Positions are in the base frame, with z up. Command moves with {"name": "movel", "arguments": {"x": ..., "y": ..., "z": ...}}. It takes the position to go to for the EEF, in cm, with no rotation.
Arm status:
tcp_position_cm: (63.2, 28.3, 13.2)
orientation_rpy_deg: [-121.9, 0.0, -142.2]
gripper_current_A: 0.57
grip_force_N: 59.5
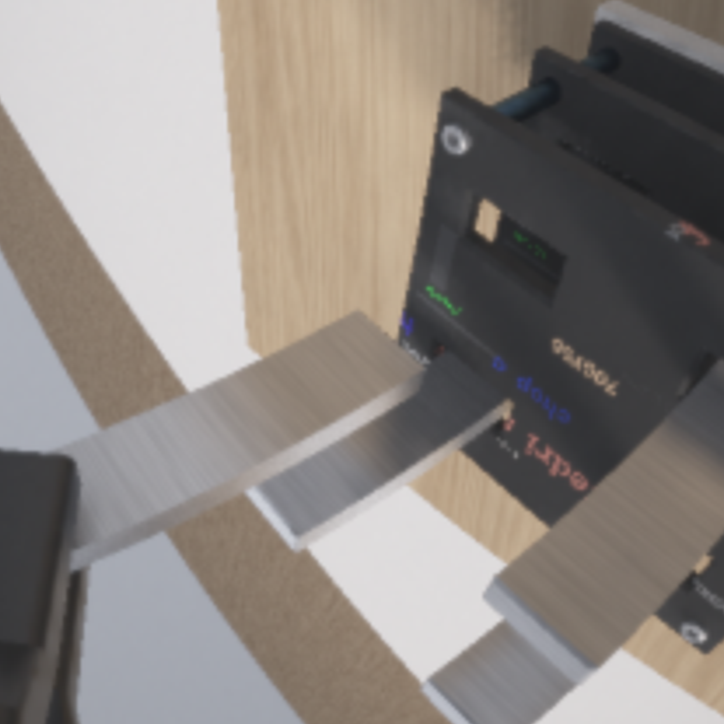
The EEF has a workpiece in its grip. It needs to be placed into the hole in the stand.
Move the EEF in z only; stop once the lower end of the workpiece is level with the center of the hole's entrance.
{"name": "movel", "arguments": {"x": 63.2, "y": 28.3, "z": 11.3}}
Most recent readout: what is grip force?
59.5 N
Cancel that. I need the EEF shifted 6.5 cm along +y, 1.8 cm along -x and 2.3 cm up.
{"name": "movel", "arguments": {"x": 61.4, "y": 34.8, "z": 15.5}}
